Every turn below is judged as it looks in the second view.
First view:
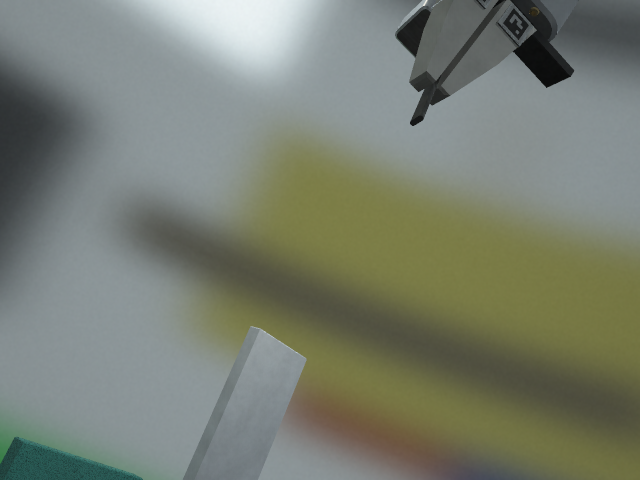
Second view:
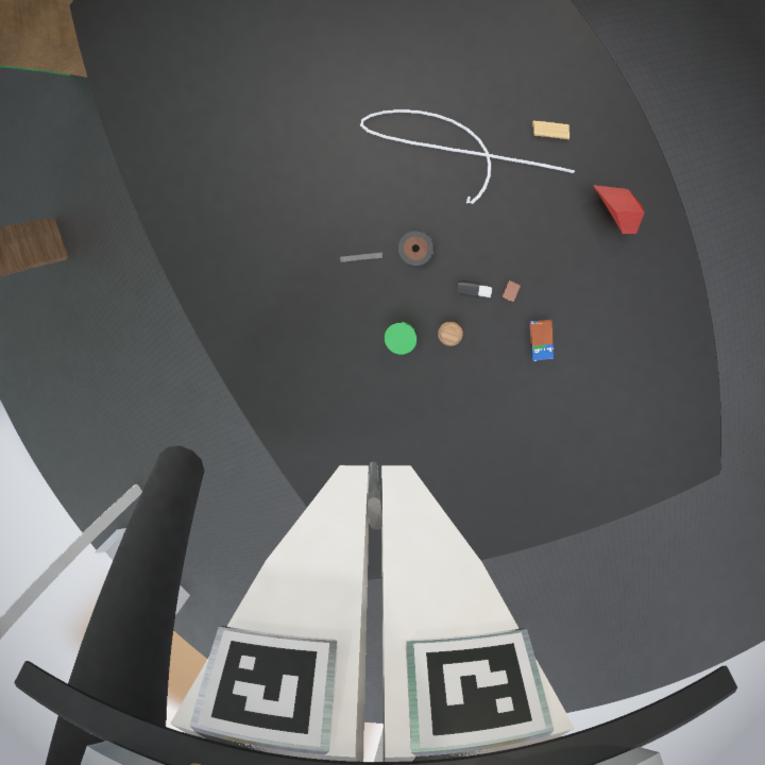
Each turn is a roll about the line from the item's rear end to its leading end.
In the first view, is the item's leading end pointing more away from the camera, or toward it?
Toward
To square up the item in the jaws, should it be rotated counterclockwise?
No
